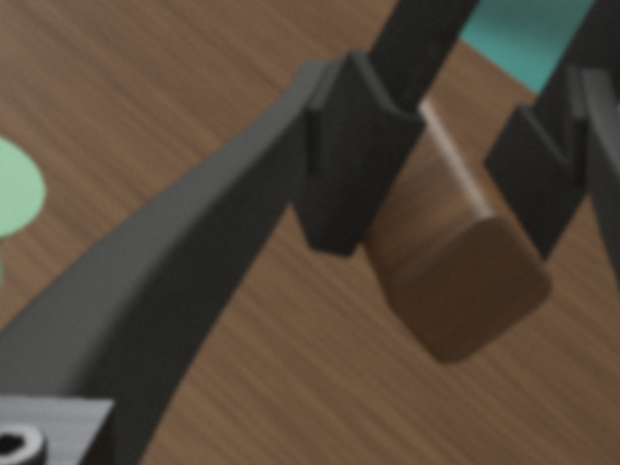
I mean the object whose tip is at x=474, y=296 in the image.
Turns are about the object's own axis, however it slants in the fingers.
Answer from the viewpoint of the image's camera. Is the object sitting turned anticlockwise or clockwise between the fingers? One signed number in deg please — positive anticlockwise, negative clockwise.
-30
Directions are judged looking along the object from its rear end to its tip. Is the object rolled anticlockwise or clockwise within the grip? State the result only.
anticlockwise
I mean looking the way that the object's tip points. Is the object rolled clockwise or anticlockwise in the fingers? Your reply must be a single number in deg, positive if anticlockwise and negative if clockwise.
+30
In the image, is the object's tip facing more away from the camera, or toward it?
toward
